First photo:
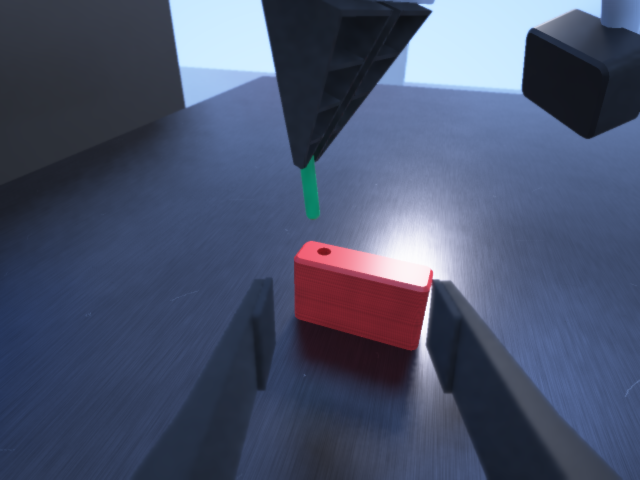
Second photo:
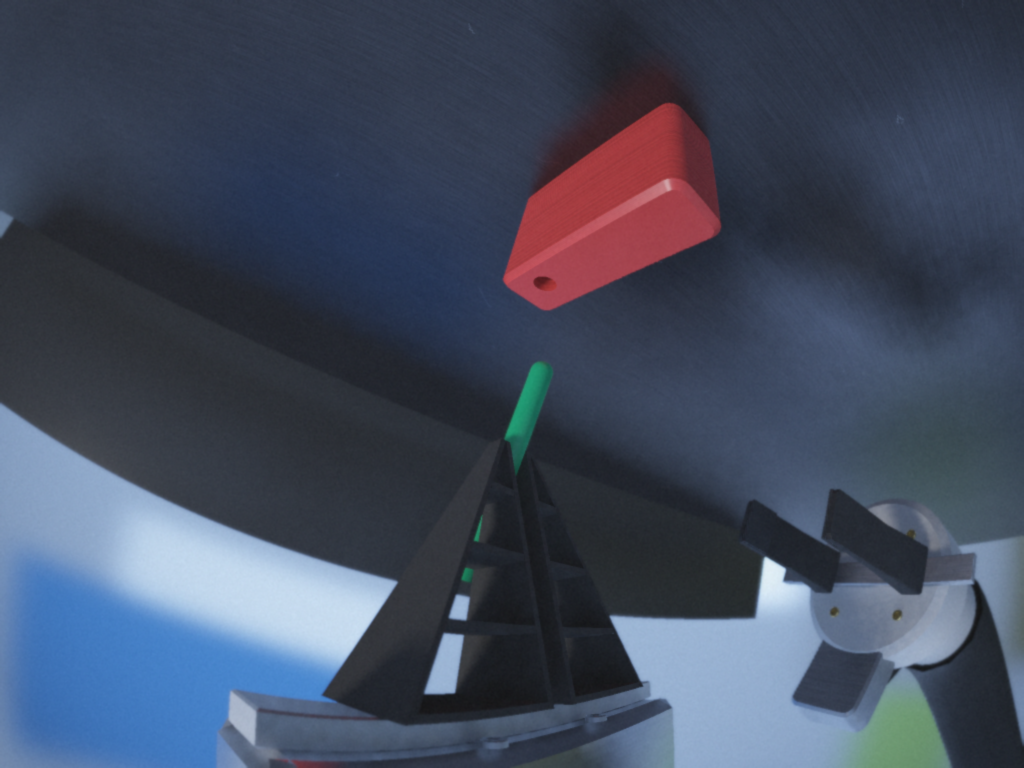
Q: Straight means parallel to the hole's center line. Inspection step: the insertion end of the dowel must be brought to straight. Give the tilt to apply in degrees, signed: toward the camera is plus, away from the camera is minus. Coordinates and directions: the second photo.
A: -6°

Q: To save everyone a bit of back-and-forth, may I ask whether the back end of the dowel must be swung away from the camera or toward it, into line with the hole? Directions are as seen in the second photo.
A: Toward

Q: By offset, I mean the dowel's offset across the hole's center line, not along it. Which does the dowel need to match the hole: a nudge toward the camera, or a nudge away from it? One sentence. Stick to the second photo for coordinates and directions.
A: It needs a nudge toward the camera.

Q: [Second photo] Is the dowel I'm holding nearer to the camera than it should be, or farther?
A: It's farther than it should be.

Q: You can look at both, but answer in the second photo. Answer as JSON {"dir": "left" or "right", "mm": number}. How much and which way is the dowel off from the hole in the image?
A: {"dir": "right", "mm": 5.1}

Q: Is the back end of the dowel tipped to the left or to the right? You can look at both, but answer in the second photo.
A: left
